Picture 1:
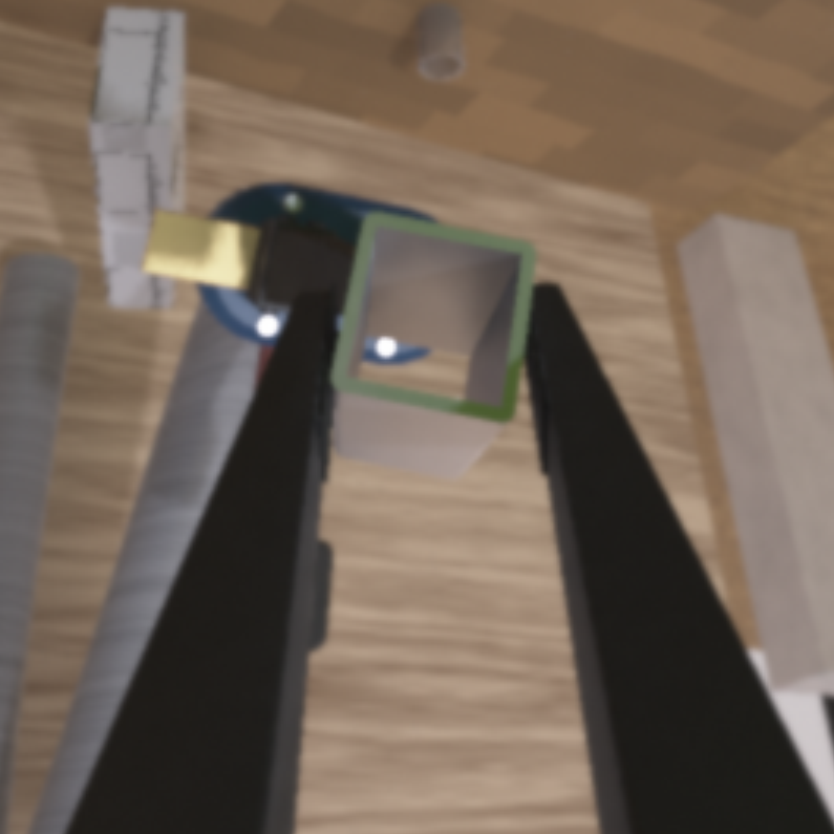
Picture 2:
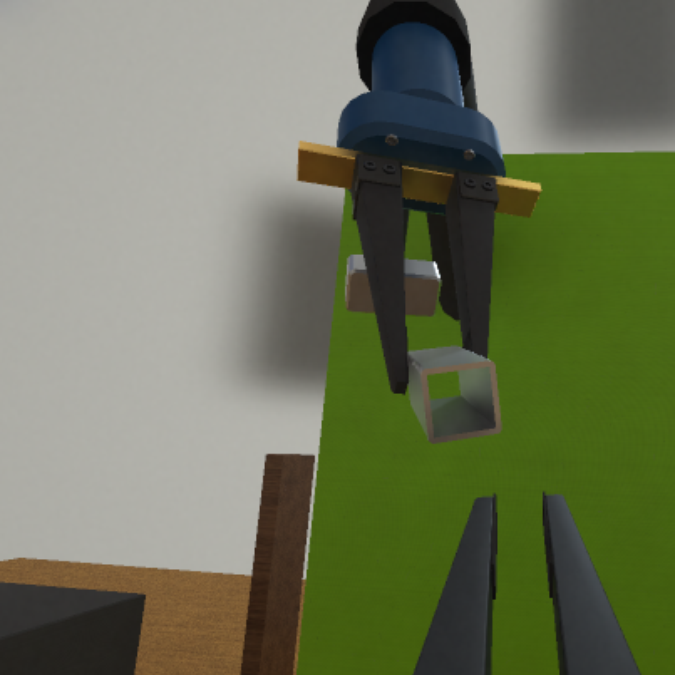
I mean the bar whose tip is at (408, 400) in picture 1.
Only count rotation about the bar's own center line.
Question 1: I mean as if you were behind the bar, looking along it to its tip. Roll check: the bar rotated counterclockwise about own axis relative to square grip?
No
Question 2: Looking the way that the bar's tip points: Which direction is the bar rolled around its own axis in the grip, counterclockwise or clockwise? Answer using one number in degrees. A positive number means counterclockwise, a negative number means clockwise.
-12
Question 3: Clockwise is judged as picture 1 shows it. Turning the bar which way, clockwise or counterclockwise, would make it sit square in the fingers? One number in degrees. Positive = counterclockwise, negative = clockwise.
+12
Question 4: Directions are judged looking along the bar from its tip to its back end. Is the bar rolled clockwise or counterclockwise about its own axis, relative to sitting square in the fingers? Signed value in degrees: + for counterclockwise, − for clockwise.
+12
